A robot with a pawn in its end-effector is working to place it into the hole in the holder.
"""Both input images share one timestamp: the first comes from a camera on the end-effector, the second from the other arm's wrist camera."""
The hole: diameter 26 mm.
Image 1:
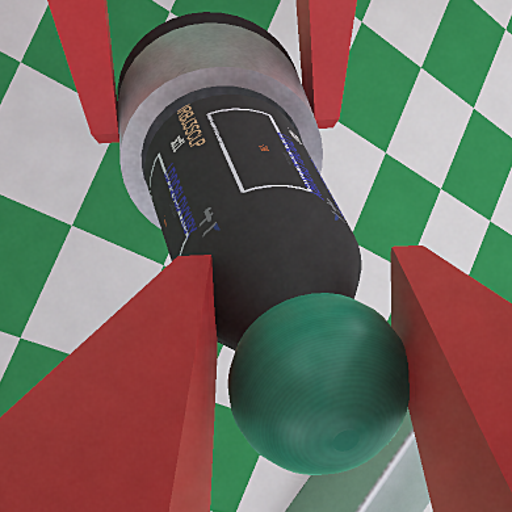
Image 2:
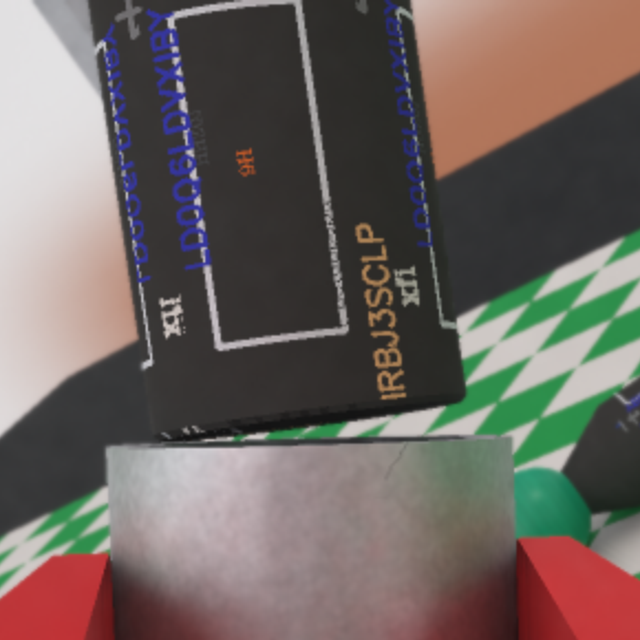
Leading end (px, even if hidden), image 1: x=224, y=163
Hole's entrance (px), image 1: x=224, y=159
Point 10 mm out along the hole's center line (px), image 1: x=230, y=186
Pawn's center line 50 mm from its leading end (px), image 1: x=301, y=339
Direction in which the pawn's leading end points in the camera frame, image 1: [-0.40, -0.51, 0.76]
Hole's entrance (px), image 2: x=312, y=441
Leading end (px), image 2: x=312, y=421
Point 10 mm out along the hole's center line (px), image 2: x=308, y=317
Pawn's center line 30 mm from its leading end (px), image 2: x=258, y=50
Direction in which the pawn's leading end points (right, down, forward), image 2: [0.14, 0.99, 0.04]
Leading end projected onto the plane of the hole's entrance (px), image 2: x=313, y=441
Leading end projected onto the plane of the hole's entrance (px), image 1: x=223, y=159
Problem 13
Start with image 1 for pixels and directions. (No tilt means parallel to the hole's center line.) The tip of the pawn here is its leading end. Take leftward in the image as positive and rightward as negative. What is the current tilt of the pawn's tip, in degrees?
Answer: 6°
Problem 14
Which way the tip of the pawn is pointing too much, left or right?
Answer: It points too much to the left.
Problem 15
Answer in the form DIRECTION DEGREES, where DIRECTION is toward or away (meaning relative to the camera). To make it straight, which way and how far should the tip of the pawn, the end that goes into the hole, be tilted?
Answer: away 4
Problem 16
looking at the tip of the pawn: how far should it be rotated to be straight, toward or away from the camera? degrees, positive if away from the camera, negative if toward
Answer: +4°
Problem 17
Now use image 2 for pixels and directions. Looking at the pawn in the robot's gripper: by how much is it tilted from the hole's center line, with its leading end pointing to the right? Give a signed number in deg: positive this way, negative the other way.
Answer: 6
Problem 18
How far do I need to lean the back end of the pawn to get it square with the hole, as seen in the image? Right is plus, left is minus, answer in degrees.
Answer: 6°
